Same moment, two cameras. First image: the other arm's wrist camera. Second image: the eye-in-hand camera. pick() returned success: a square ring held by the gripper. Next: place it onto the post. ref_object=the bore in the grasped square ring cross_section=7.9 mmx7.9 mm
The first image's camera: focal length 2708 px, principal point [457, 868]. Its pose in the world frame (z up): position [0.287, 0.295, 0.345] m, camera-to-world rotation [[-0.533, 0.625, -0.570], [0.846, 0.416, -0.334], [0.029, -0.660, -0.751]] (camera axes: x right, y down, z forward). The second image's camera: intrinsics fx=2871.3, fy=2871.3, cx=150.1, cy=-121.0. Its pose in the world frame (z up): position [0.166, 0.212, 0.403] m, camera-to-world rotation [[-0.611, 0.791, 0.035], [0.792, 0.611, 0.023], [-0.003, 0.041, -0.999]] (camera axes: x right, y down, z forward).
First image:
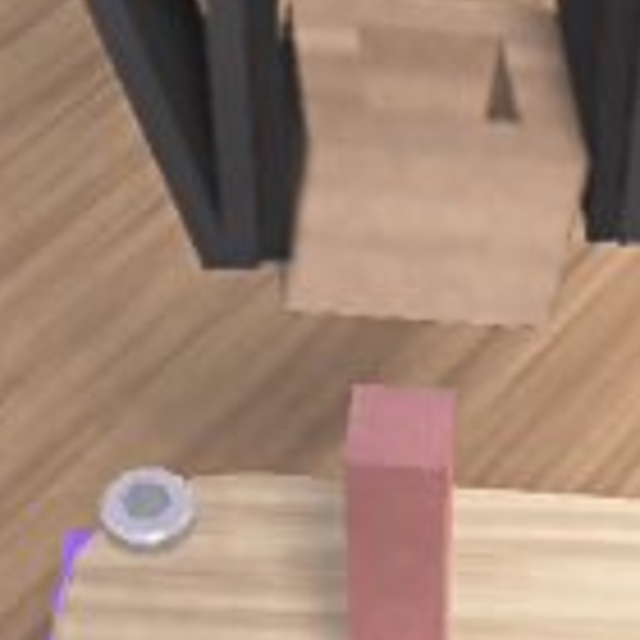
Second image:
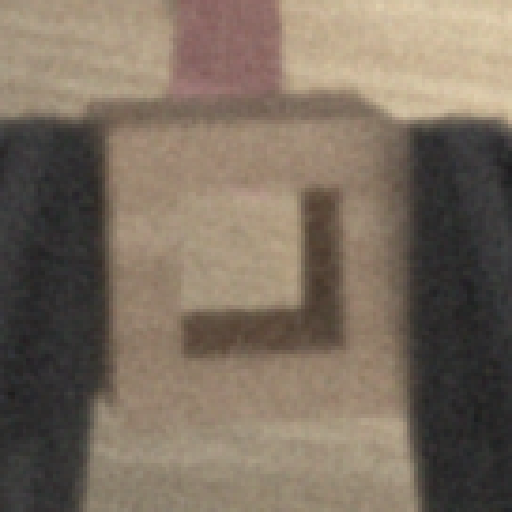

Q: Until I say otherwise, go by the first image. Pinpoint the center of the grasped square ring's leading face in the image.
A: [404, 241]

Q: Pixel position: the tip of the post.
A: [399, 425]

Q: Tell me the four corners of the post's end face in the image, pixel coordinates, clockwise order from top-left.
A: [353, 383], [455, 389], [447, 469], [343, 462]

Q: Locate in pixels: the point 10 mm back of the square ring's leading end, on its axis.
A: [434, 82]

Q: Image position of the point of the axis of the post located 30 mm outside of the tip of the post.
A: [398, 31]

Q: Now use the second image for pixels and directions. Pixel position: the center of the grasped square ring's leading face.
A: [224, 233]

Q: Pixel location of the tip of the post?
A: [222, 139]

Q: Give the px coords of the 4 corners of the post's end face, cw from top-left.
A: [177, 79], [284, 97], [266, 199], [160, 181]

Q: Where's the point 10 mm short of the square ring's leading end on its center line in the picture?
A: [259, 270]

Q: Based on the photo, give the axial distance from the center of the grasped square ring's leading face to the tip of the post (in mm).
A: 15.4

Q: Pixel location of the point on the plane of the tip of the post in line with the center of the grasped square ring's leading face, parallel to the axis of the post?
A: [226, 141]

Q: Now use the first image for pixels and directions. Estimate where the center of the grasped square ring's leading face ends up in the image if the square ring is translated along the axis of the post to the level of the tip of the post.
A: [404, 426]

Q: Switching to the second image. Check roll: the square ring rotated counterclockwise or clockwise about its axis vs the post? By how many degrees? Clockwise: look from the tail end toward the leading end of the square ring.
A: 10 degrees counterclockwise

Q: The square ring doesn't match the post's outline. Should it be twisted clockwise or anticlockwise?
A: clockwise

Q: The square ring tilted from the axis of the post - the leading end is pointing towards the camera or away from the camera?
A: Away

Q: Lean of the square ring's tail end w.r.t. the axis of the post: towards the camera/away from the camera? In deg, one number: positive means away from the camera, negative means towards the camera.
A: -10

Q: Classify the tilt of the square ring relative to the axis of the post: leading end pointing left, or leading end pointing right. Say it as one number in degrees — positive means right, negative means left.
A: -10

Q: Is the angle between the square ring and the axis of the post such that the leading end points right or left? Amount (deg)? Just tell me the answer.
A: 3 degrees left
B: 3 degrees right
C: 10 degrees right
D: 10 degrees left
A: D
